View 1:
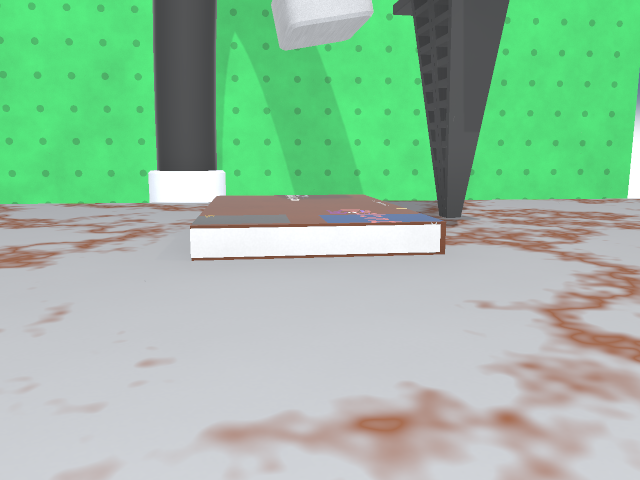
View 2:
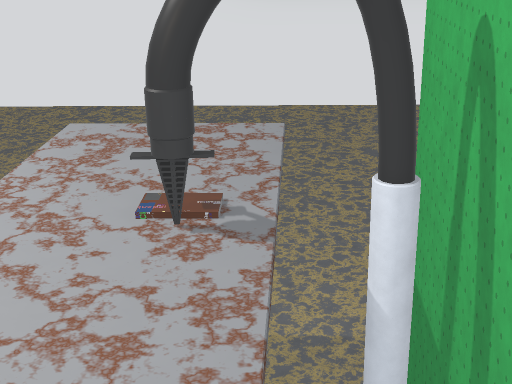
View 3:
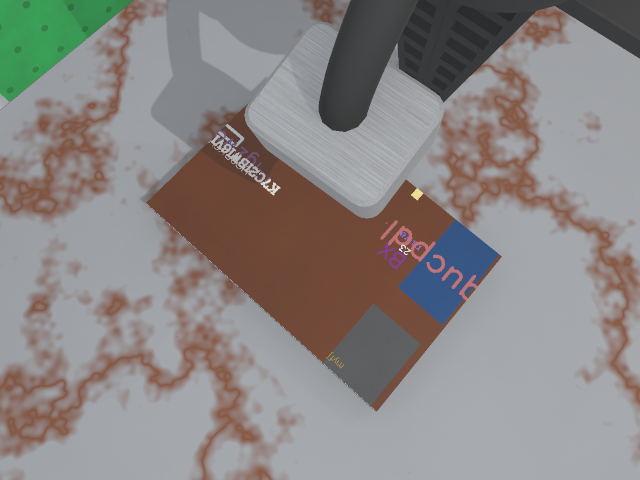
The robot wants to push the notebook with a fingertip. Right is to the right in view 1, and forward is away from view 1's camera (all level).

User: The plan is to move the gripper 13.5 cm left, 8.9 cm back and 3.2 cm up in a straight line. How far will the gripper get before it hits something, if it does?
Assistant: About 3.1 cm
